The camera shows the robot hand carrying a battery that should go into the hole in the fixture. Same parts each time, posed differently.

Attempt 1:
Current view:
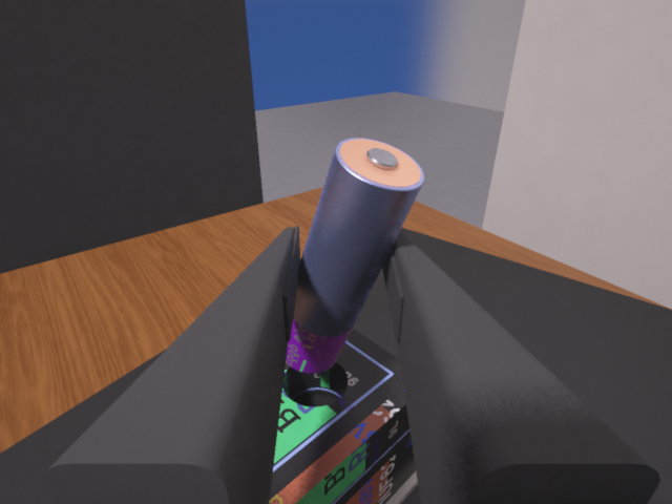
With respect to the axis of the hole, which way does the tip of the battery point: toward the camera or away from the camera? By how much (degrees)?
Away, 13 degrees
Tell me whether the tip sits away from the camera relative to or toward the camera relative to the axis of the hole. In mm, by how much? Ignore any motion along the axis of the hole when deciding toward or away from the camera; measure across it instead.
Away, 4 mm
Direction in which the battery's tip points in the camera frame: [-0.27, 0.72, 0.63]

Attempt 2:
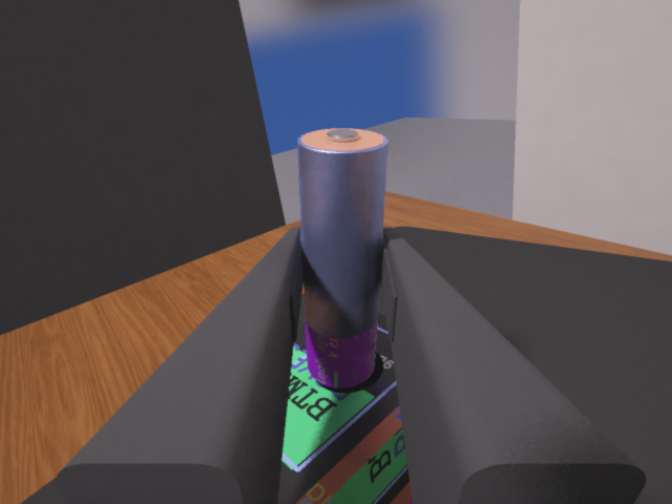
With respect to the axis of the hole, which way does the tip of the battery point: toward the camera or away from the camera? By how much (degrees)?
Away, 5 degrees
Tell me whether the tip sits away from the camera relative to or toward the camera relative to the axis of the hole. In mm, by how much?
Away, 1 mm
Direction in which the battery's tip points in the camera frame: [0.00, 0.87, 0.49]

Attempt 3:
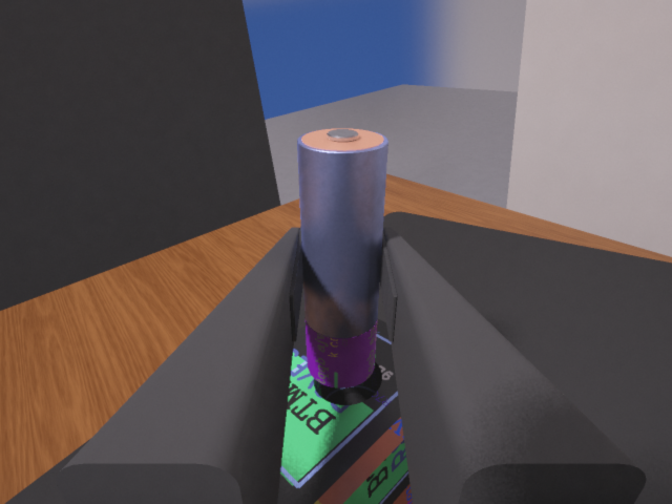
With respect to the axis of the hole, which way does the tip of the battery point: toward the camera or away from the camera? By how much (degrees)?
Away, 1 degree
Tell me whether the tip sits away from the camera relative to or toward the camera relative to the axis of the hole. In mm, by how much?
Away, 1 mm
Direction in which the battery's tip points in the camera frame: [0.00, 0.87, 0.49]

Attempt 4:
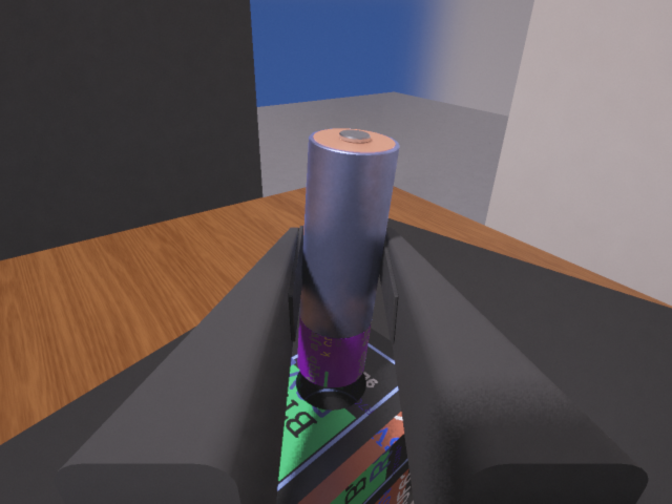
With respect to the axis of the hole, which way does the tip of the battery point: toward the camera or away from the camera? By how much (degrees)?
0 degrees
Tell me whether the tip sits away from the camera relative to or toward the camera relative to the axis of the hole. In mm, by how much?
Away, 4 mm
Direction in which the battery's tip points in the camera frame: [-0.08, 0.86, 0.50]

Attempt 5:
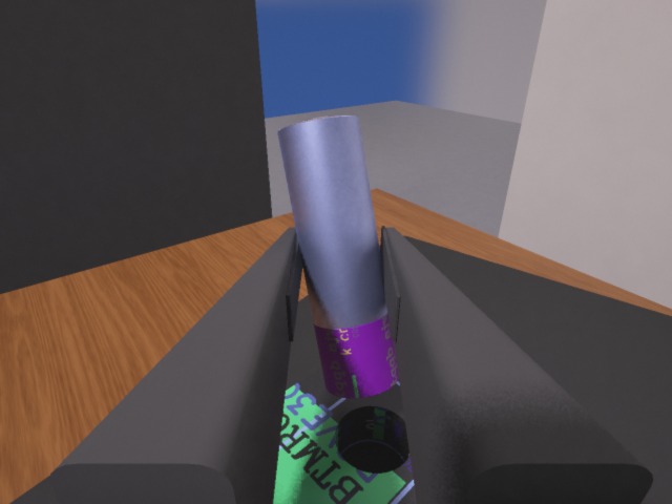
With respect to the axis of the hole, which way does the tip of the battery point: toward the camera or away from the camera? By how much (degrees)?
Toward, 19 degrees
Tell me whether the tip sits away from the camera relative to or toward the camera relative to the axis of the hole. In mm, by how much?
Away, 7 mm
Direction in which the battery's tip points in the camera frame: [0.17, 0.97, 0.15]

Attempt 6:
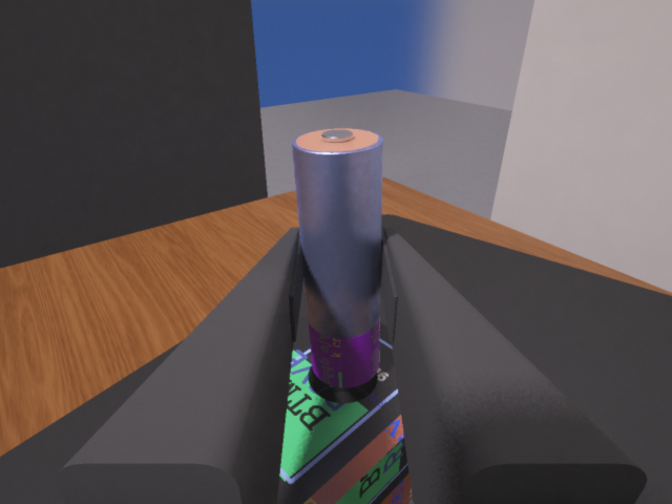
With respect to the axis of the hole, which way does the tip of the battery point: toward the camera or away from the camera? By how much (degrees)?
0 degrees
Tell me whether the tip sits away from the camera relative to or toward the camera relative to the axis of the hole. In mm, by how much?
Away, 2 mm
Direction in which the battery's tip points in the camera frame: [0.04, 0.87, 0.50]

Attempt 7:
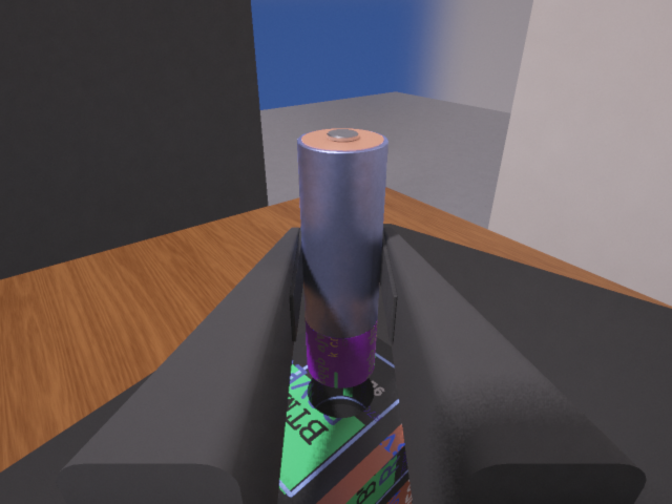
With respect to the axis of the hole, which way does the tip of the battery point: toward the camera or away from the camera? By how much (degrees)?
0 degrees
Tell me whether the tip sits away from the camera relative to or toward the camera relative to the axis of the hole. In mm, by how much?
0 mm
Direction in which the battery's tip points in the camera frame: [0.00, 0.87, 0.49]

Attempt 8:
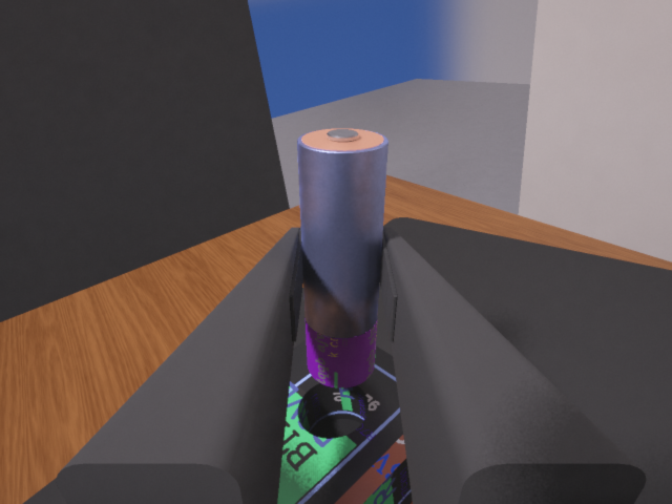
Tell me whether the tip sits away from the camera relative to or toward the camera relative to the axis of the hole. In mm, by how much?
Away, 8 mm
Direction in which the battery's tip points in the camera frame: [0.00, 0.87, 0.49]
